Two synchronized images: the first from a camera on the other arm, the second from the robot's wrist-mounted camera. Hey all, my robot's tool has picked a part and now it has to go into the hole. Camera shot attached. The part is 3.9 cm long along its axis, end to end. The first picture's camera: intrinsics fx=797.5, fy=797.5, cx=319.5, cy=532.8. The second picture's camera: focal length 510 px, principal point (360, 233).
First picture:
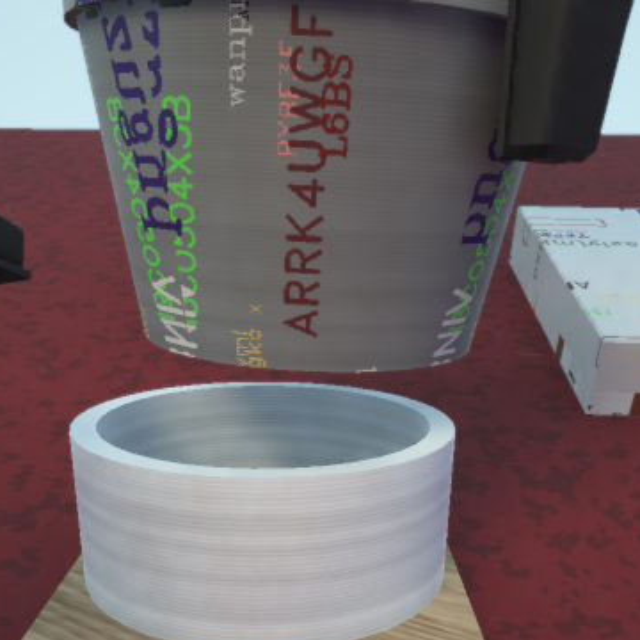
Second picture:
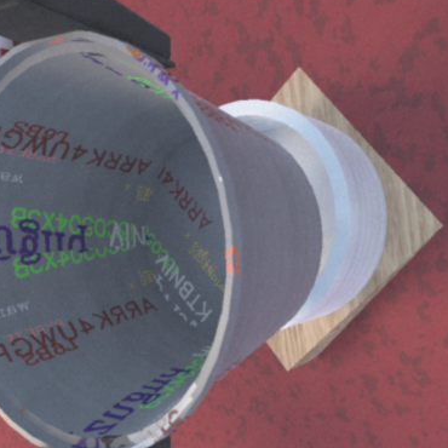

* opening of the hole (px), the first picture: (265, 419)
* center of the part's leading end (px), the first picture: (308, 335)
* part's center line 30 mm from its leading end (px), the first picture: (317, 108)
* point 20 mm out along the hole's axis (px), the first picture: (263, 284)
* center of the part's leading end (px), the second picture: (226, 235)
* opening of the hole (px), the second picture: (243, 217)
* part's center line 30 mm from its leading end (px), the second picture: (112, 245)
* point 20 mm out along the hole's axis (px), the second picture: (186, 215)
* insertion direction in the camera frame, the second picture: [0.39, 0.00, 0.92]
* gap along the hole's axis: 13 mm
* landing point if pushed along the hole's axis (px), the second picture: (260, 235)
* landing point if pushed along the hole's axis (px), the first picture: (307, 419)
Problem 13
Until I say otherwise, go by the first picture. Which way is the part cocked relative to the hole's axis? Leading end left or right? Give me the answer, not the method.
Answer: left
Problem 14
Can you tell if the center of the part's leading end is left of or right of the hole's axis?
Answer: right
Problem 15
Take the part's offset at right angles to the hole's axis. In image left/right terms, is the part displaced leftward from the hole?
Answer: No
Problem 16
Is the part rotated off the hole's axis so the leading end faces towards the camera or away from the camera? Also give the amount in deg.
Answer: away, 2°
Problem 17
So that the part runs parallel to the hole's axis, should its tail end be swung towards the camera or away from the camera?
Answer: away
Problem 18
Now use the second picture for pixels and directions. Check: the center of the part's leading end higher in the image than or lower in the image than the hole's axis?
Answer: lower
